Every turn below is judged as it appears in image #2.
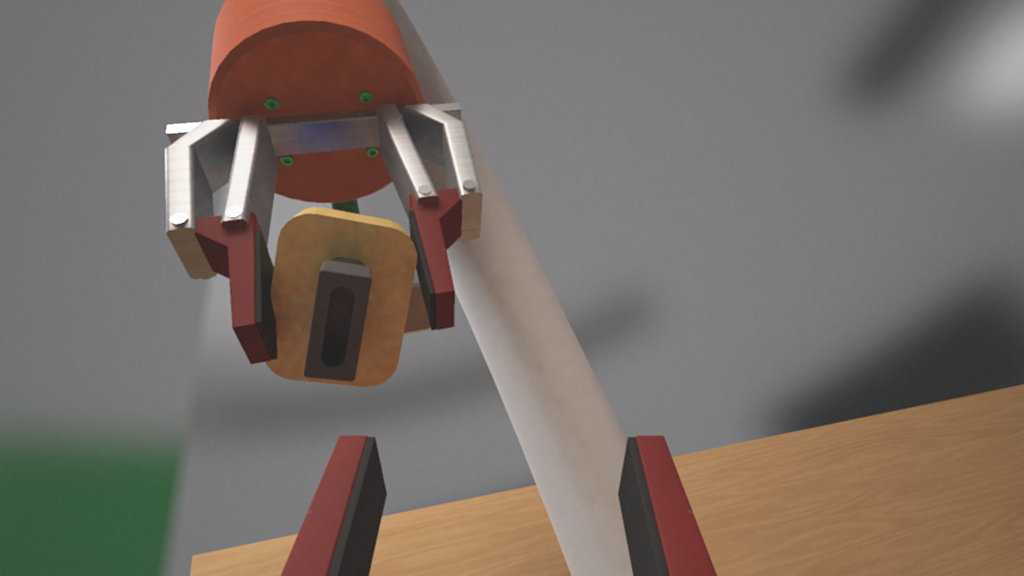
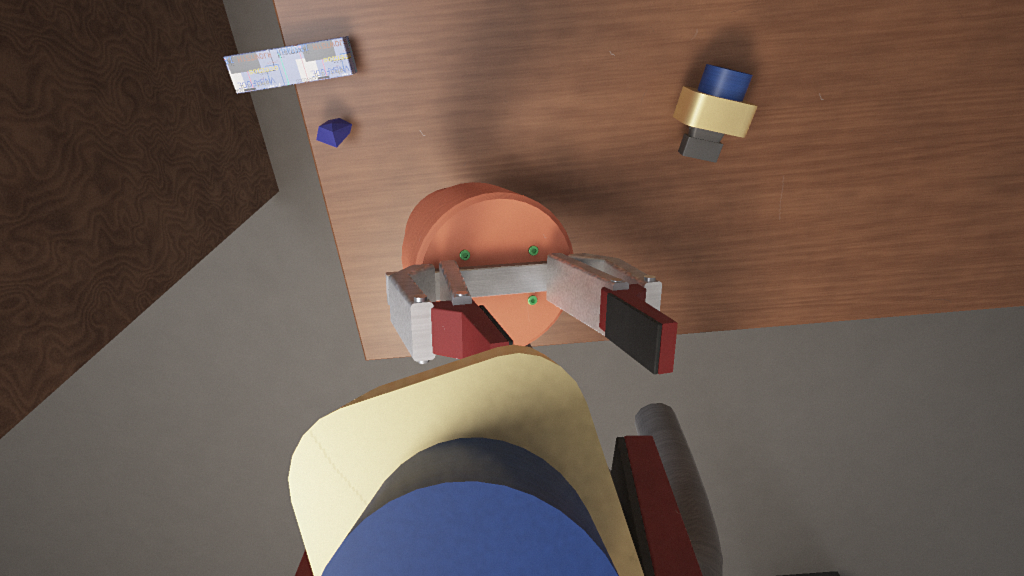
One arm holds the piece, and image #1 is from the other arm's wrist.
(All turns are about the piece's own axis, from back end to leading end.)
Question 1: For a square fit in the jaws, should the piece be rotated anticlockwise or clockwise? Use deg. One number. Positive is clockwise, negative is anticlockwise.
+18
